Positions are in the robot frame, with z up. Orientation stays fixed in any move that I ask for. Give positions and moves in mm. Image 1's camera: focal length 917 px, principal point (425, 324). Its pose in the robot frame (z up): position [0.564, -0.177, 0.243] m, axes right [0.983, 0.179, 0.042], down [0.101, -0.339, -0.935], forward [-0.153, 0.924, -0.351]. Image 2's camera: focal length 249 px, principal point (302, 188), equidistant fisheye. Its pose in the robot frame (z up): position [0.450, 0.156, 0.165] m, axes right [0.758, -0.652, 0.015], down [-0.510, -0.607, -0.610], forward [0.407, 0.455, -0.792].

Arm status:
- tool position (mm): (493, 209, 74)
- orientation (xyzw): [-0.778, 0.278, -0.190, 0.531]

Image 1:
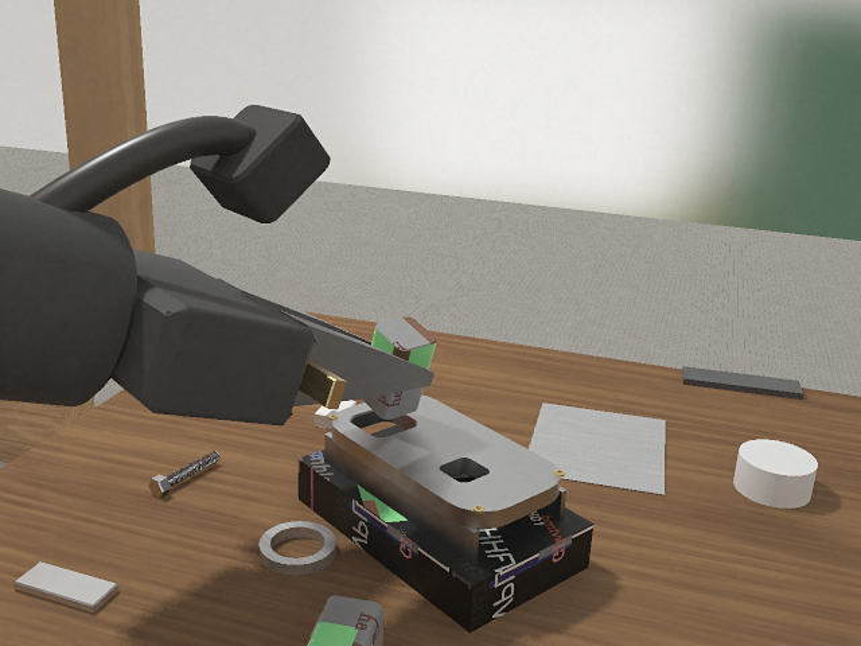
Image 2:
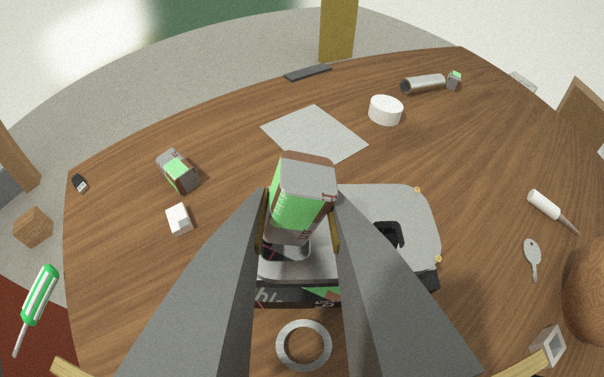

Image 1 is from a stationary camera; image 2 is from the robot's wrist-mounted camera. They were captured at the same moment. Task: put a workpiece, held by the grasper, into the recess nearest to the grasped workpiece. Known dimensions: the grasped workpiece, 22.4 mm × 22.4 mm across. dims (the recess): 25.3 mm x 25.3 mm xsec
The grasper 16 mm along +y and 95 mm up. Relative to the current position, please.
(0, 16, 95)
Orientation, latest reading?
[-0.778, 0.278, -0.190, 0.531]
